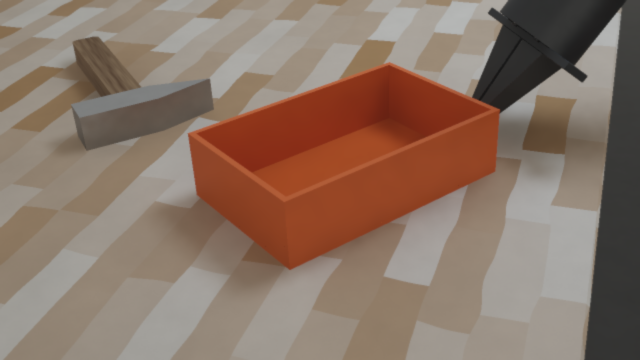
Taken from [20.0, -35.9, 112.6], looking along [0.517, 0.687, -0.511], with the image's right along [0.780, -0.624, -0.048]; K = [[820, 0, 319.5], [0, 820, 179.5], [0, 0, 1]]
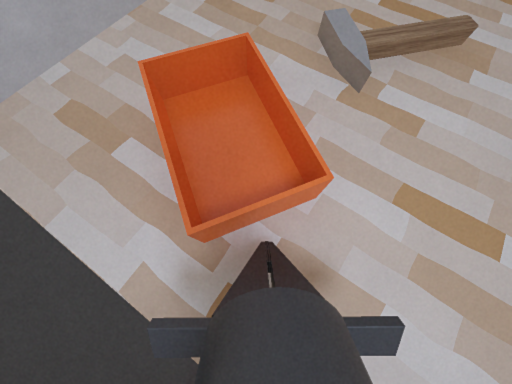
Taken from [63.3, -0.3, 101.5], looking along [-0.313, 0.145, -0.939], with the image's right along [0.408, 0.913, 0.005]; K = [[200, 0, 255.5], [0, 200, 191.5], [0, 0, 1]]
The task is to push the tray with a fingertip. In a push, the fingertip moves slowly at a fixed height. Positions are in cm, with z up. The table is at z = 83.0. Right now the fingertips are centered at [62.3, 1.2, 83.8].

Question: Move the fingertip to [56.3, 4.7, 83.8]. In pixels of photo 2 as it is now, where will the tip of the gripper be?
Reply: [272, 173]

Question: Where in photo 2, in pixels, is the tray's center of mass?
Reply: [228, 135]

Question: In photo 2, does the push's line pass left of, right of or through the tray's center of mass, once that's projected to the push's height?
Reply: Right of it

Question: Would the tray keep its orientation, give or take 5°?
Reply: No
